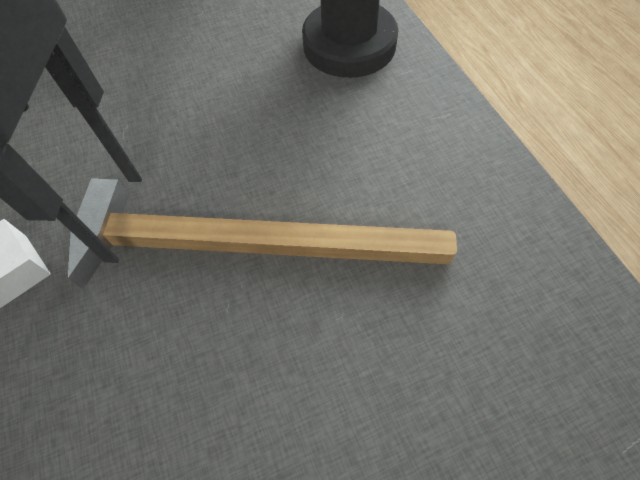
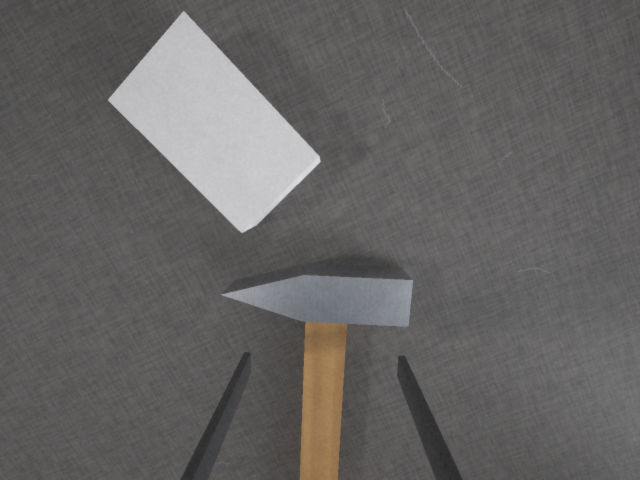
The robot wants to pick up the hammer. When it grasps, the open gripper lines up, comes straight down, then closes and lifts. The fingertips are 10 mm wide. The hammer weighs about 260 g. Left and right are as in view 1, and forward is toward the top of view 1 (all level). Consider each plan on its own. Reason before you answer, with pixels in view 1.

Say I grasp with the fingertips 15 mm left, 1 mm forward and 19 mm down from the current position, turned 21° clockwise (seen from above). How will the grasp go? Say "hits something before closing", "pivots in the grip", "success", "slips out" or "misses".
Open fingertips: (89, 266) and (139, 198)
Their height above the table: 6 mm
Way in: a finger hits the hammer at (71, 259).
Answer: hits something before closing

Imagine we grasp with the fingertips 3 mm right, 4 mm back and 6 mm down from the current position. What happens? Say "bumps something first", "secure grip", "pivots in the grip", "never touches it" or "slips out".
Open fingertips: (119, 267) and (140, 190)
Their height above the table: 19 mm
Way in: clear.
Between the pads: nothing. They close 4 mm short of it.
Answer: never touches it
